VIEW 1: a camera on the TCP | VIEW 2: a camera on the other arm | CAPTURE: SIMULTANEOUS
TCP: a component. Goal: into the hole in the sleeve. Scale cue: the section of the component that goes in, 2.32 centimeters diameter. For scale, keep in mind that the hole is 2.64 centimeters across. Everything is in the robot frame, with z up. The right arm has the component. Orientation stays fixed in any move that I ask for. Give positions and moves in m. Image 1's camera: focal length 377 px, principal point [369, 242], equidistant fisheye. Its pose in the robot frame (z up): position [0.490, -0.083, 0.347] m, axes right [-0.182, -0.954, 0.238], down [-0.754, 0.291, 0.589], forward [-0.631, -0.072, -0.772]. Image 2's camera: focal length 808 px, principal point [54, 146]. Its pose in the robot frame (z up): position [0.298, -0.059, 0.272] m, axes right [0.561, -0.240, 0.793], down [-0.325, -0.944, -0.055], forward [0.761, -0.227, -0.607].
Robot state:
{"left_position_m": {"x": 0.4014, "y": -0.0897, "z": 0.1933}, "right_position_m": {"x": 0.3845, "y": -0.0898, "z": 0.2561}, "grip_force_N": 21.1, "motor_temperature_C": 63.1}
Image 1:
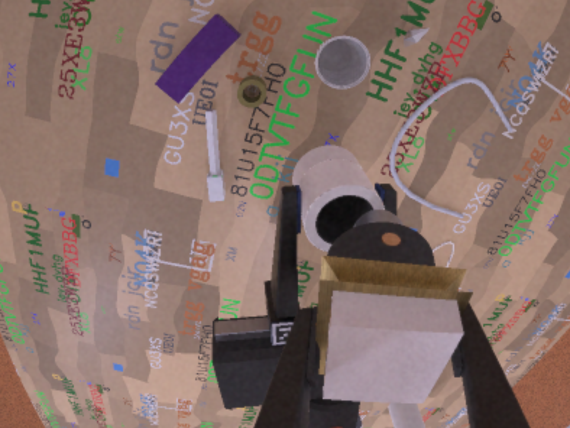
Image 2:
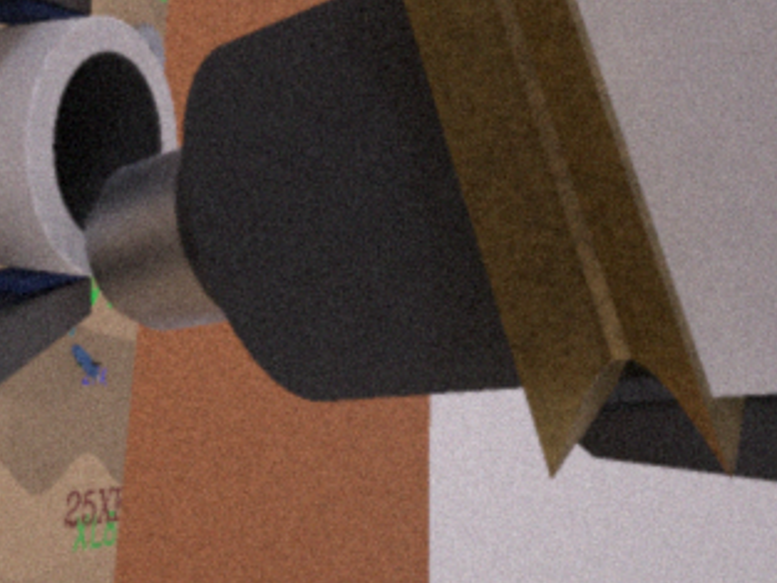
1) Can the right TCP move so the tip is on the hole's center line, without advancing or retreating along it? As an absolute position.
{"x": 0.3902, "y": -0.0763, "z": 0.2570}
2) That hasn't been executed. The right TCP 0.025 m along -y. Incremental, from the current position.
{"x": 0.0000, "y": -0.0250, "z": 0.0000}
